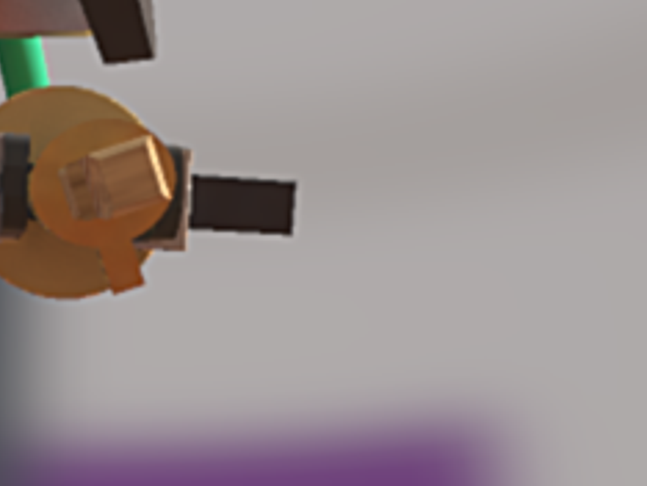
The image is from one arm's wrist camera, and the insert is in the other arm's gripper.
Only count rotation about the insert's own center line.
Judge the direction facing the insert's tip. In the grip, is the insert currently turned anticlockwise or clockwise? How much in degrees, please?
Anticlockwise, 21.4°

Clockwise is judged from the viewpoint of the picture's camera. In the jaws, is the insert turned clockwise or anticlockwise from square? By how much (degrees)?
Anticlockwise, 21.4°
